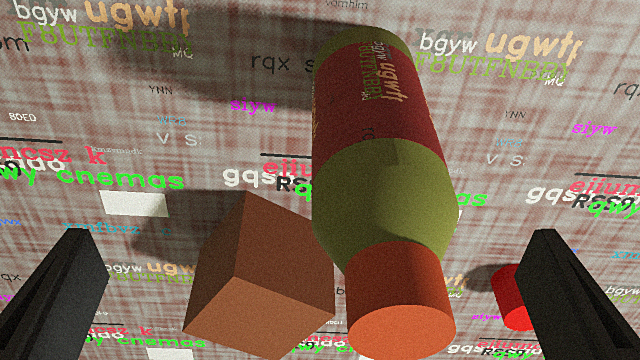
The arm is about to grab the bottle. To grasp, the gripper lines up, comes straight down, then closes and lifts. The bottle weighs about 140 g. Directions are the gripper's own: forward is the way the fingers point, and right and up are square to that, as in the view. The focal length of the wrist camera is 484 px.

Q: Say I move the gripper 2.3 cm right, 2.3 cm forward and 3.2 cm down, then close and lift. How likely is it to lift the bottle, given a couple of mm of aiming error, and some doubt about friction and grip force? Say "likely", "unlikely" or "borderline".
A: likely
